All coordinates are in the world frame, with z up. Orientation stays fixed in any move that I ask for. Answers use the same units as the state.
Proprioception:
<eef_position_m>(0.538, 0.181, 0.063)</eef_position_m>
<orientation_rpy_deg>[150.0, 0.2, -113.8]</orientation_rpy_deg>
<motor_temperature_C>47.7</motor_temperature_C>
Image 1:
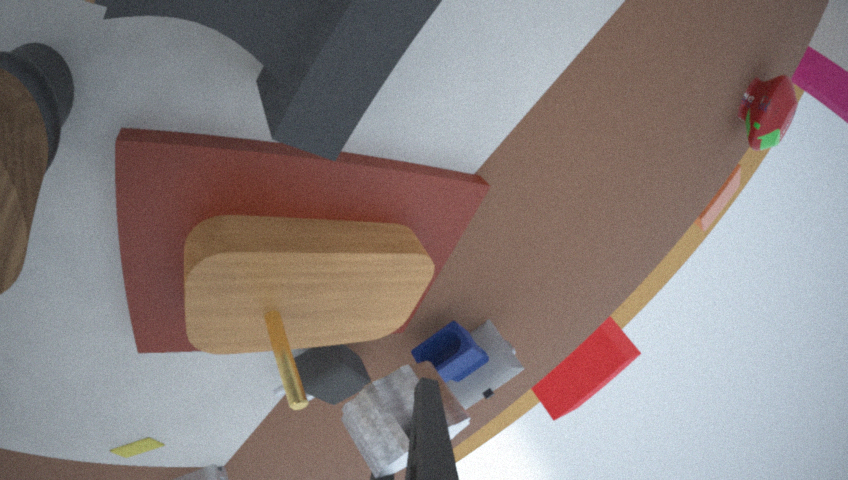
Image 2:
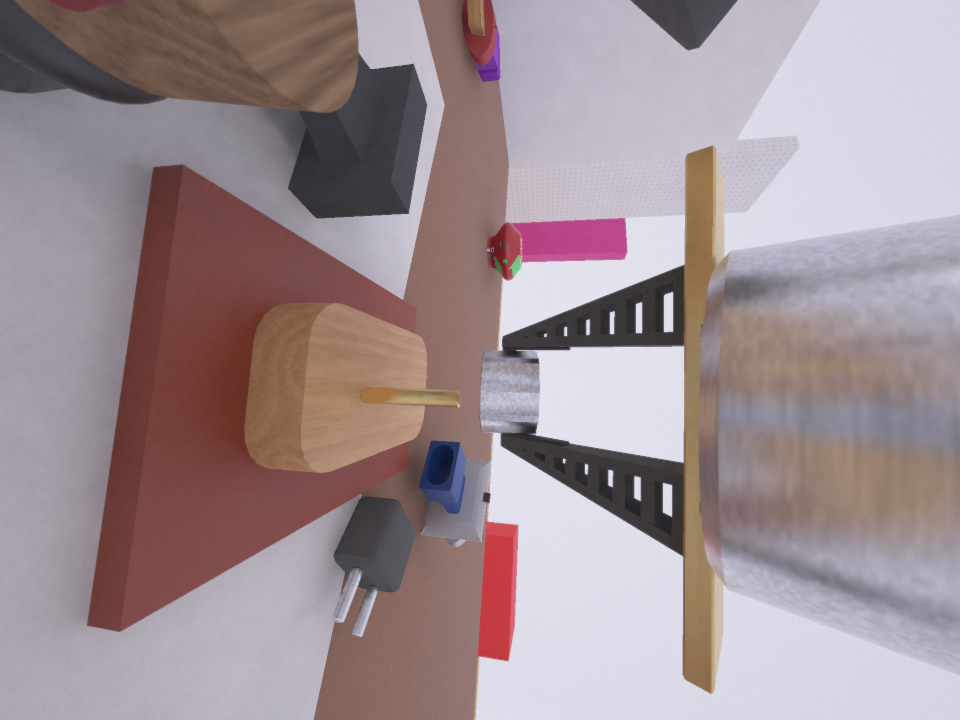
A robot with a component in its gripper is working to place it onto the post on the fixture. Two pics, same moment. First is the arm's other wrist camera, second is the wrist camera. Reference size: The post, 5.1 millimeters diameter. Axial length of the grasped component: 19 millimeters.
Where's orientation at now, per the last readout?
[150.0, 0.2, -113.8]

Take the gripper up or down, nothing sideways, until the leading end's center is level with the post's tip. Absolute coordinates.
(0.538, 0.181, 0.061)
